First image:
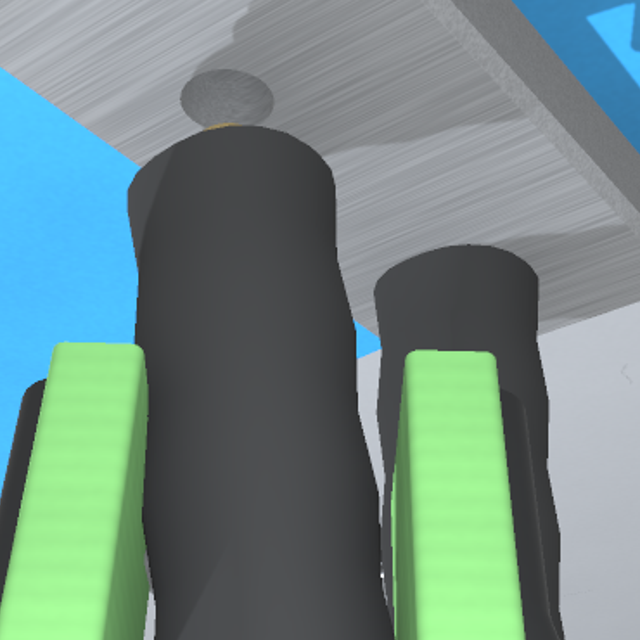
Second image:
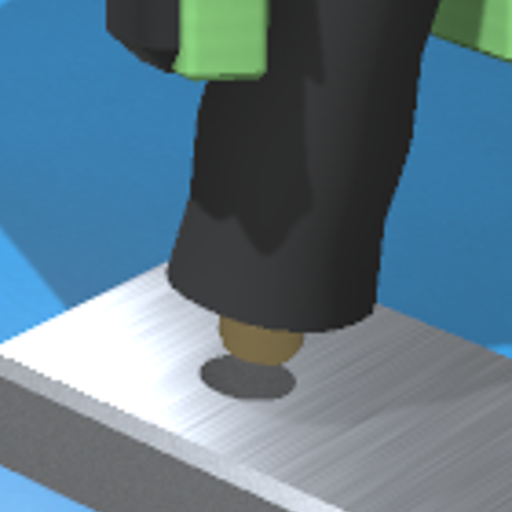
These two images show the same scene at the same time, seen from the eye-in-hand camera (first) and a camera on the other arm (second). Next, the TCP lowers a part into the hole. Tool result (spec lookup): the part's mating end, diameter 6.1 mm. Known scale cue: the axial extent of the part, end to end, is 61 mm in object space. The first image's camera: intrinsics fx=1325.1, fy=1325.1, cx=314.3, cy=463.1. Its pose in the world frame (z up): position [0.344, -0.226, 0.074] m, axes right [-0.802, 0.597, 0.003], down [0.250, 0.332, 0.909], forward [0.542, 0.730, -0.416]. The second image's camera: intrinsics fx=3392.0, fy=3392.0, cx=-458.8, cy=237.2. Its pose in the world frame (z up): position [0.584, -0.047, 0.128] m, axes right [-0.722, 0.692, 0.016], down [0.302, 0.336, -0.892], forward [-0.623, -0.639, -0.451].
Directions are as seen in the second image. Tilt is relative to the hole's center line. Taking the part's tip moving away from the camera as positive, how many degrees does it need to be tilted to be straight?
5°
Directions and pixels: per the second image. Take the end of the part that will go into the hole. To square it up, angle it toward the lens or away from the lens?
Away from the lens
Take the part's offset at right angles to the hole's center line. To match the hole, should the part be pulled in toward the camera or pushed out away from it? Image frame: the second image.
Pushed out
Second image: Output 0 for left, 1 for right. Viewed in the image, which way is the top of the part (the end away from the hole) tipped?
1
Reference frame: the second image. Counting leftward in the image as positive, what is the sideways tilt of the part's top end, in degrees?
-4°
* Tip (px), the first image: (226, 146)
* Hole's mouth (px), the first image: (227, 101)
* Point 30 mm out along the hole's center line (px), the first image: (215, 469)
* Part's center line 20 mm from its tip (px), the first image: (248, 374)
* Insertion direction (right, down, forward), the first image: [0.00, -0.91, 0.42]
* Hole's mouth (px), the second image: (247, 377)
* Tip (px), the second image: (257, 350)
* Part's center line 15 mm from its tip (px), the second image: (297, 158)
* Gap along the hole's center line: 3 mm
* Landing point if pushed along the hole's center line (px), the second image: (252, 386)
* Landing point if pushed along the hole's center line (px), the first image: (227, 113)
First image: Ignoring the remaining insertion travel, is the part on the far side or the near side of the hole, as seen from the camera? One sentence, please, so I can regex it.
It is on the far side.
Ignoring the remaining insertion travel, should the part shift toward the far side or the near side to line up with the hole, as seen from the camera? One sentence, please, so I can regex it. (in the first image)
It should shift toward the near side.
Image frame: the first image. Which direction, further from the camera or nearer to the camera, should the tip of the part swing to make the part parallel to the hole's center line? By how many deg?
4 degrees nearer
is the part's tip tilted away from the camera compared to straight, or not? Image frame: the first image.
yes
